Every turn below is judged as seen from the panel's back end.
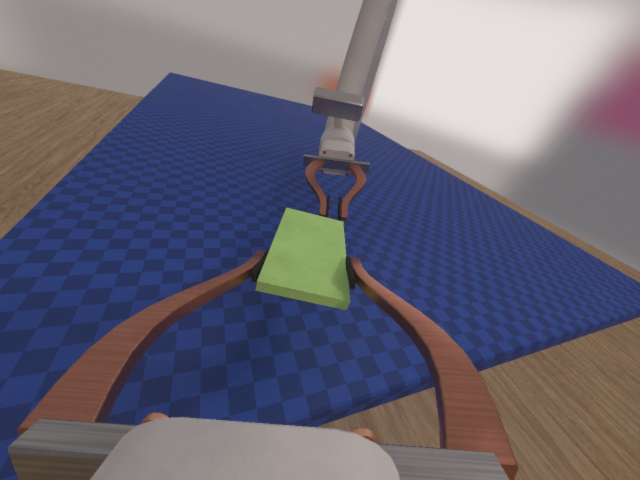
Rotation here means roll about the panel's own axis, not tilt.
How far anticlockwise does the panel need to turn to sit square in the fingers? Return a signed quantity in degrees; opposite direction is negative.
11
